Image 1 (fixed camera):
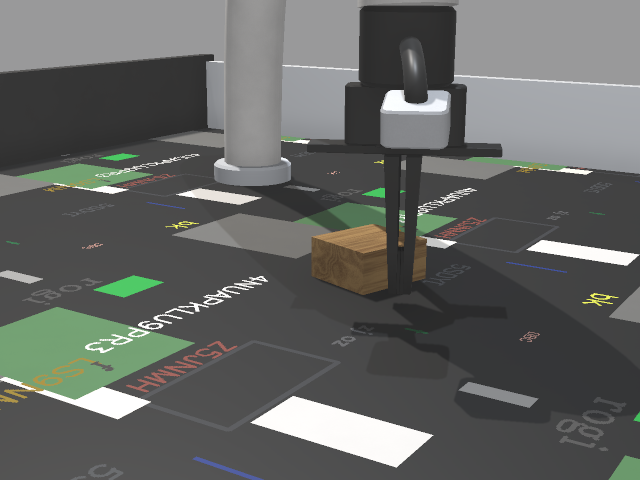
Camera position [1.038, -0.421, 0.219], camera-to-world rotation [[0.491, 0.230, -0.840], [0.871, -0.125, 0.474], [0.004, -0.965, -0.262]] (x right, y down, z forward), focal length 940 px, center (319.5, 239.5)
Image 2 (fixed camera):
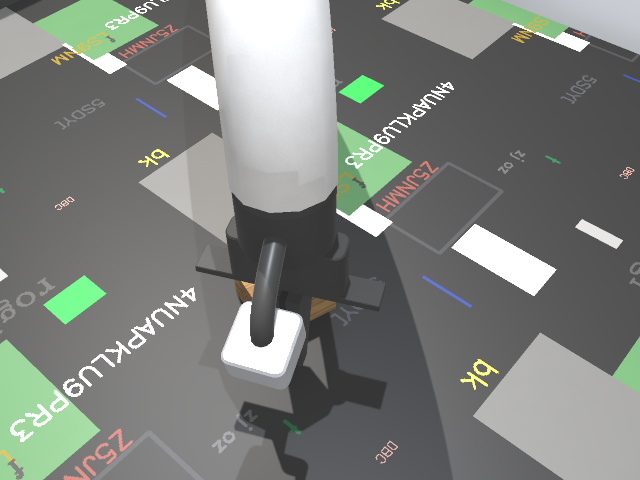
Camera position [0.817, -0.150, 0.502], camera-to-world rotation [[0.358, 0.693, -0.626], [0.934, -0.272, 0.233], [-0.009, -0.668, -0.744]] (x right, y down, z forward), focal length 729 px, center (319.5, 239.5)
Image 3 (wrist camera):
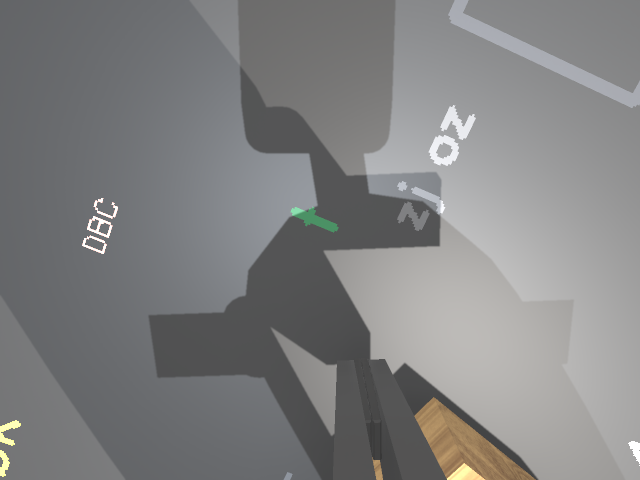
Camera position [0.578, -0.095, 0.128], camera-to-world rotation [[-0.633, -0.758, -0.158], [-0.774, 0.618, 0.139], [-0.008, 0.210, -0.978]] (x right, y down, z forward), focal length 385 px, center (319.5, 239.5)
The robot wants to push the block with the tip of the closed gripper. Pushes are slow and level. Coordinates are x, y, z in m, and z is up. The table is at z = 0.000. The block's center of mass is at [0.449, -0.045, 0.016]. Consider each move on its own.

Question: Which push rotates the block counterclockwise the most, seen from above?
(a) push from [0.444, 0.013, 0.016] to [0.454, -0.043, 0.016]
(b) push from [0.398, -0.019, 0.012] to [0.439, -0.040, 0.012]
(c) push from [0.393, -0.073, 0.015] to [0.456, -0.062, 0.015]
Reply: (c)

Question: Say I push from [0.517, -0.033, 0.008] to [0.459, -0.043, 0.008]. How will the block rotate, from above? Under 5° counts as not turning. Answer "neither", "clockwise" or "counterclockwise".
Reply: neither

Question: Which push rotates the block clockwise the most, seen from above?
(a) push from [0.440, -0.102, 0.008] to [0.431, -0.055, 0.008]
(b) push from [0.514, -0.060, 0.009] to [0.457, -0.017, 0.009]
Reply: (a)
